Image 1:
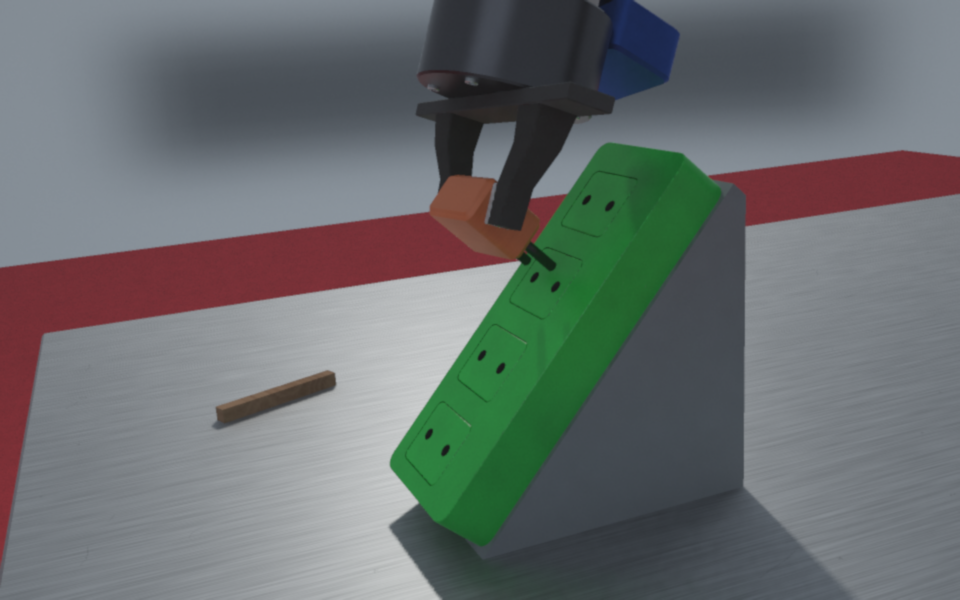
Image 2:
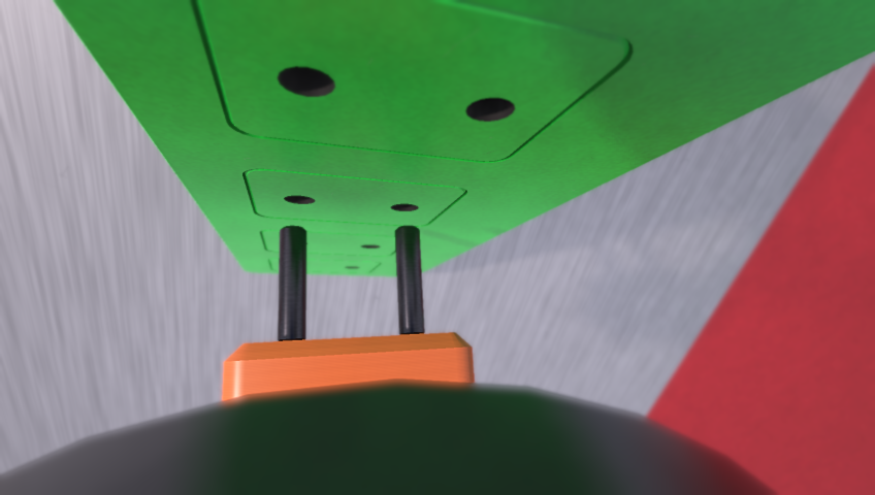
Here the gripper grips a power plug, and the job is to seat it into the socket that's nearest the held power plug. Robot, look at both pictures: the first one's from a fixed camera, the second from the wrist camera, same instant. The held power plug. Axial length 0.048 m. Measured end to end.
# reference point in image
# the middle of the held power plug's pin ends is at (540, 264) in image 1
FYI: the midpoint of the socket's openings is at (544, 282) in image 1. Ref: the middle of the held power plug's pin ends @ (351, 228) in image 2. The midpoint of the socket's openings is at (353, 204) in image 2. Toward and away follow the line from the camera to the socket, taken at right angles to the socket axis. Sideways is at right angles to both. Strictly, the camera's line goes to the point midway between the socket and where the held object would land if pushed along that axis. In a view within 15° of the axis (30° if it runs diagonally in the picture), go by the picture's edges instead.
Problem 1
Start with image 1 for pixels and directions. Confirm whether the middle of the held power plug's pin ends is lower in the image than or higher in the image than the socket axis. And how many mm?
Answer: 4.5 mm higher
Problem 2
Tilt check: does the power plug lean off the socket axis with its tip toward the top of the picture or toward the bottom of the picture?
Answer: Down
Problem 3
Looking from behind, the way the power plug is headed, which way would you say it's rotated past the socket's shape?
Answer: Counterclockwise.
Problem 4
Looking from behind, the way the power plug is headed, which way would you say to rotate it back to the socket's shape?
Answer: Clockwise.
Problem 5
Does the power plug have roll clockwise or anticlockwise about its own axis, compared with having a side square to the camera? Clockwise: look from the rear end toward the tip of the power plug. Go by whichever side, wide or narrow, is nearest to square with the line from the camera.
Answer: Anticlockwise
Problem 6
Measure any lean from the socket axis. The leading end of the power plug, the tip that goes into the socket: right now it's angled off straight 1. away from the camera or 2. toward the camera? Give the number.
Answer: 1
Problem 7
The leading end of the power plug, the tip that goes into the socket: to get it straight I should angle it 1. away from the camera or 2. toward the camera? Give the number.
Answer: 2
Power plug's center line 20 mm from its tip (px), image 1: (507, 236)
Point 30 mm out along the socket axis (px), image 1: (491, 242)
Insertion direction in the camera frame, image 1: [0.73, 0.52, 0.45]
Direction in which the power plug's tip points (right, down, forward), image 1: [0.69, 0.55, 0.47]
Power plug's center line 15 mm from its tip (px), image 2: (353, 316)
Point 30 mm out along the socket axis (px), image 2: (349, 373)
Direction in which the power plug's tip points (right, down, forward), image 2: [-0.06, -0.97, 0.22]
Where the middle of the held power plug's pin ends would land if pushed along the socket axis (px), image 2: (352, 196)
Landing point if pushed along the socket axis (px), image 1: (550, 272)
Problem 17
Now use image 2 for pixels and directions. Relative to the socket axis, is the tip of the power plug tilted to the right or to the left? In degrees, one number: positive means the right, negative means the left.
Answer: -2
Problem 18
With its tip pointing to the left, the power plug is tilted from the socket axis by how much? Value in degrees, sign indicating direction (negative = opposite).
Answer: 2
